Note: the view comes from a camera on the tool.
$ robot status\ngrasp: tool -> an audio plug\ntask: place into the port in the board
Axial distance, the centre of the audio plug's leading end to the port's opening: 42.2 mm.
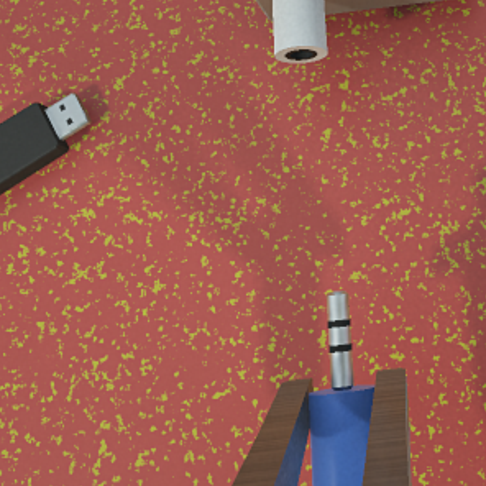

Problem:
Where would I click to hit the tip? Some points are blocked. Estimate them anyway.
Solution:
(337, 291)
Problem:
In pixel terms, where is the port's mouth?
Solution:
(301, 54)
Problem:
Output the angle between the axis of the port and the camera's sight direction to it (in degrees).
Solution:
70.8°
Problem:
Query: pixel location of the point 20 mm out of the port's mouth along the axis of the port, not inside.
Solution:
(307, 162)
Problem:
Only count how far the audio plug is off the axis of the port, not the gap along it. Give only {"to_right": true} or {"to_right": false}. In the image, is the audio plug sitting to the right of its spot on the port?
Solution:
{"to_right": true}
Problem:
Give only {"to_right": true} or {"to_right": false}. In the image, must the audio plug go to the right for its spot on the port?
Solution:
{"to_right": false}
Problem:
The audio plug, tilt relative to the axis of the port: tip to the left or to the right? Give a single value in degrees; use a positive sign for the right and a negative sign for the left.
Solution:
0.5
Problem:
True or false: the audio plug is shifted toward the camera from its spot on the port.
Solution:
True
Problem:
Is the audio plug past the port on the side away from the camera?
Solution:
No
